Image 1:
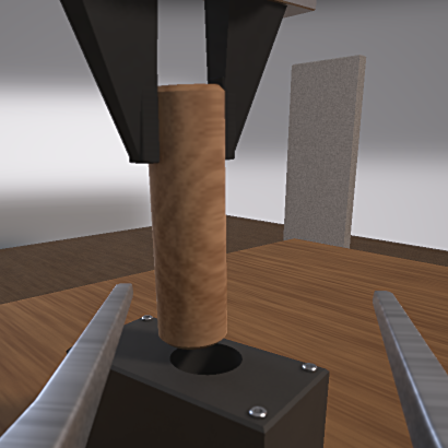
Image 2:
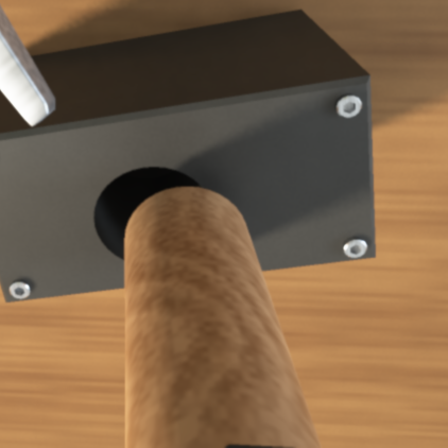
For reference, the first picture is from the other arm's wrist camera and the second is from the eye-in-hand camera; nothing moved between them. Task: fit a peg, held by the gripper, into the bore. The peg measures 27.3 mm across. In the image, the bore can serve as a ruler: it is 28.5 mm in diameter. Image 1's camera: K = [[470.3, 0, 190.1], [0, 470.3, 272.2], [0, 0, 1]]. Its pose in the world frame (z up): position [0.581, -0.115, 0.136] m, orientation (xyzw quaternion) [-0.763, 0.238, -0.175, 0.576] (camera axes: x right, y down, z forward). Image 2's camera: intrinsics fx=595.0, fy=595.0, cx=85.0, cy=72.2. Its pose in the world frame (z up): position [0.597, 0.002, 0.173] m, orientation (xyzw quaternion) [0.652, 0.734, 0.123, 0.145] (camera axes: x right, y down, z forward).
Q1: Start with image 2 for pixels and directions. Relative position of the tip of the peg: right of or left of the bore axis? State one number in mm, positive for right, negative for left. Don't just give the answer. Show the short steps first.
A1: Tip at [185, 235], bore at [153, 218]
Gap along the axis ≈ 7.2 mm
Pushed straight in, it lands at [182, 216]
Its miss has a component of 28.8 px right
Scale that way ≈ 4.22 px/mm
Offset = 28.8 / 4.22 = 6.8 mm
Final answer: +6.8
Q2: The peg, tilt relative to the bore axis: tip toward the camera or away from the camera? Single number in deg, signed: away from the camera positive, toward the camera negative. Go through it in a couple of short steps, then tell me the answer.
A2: If it were straight, the peg would be seen about 37° from end-on
It's seen about 35° from end-on
Its rear end leans 37 - 35 = 2° toward the camera, so its tip points away from the camera
Final answer: +2
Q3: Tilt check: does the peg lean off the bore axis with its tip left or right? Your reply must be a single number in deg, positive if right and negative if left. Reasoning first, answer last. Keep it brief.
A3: Tip at [185, 235]
50 mm back along its center line: [218, 434]
If it were straight, that would be at [220, 444]
The difference has a component of 0.8 px left
At about 6.84 px/mm, that's 0.8 / 6.84 = 0.1 mm
Its rear end leans asin(0.1 / 50) = 0° that way
Final answer: 0
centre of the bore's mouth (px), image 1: [206, 357]
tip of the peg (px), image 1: [193, 335]
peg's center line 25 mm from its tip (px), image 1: [190, 276]
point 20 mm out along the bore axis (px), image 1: [206, 309]
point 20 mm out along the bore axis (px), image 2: [158, 276]
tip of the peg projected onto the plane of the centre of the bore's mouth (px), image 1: [193, 352]
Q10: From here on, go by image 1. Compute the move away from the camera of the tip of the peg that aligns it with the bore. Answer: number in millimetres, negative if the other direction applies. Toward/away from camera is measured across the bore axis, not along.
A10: -4.5
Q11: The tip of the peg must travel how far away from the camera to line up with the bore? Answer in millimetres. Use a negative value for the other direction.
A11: -4.5
